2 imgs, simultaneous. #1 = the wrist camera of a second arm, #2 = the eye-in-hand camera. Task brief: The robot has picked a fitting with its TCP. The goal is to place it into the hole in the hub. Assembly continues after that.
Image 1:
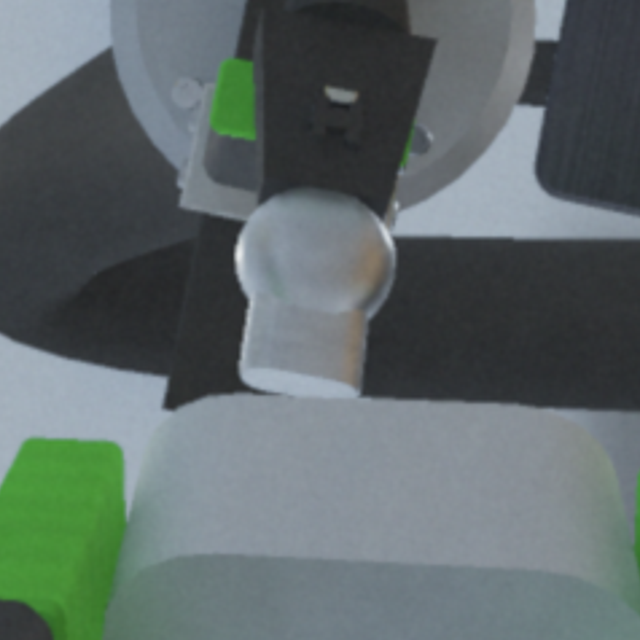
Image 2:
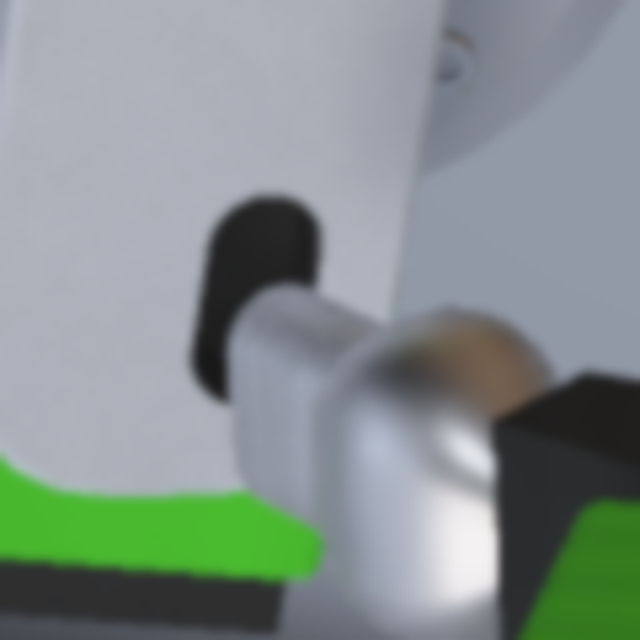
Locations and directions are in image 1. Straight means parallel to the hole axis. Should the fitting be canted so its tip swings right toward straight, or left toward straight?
Right
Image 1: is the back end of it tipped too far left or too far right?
right
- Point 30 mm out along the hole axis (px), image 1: (302, 252)
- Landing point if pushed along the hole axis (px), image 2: (235, 285)
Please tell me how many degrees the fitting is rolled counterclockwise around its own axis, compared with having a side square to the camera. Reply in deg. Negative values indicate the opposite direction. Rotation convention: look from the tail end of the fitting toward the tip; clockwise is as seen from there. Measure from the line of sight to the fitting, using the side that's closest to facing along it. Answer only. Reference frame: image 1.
5.3
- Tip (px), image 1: (299, 385)
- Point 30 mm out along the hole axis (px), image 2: (374, 617)
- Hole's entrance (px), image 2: (257, 300)
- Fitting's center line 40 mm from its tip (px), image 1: (347, 13)
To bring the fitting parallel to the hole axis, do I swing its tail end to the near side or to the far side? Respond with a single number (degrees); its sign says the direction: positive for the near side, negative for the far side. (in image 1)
-29.3
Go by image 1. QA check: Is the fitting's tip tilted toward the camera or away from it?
The tip is tilted 29.3° away from the camera.
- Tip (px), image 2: (272, 389)
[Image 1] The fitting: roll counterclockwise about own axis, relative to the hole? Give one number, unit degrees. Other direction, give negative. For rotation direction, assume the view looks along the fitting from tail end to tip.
11.9
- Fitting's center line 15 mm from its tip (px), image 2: (500, 501)
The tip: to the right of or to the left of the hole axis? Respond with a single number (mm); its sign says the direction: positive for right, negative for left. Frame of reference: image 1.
0.9
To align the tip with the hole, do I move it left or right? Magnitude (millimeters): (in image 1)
Left, 0.9 mm
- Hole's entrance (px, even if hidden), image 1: (280, 469)
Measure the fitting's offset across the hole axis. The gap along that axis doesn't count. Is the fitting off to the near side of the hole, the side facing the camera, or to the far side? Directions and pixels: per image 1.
far
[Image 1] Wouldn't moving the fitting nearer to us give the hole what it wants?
Yes
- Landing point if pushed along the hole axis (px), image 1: (291, 482)
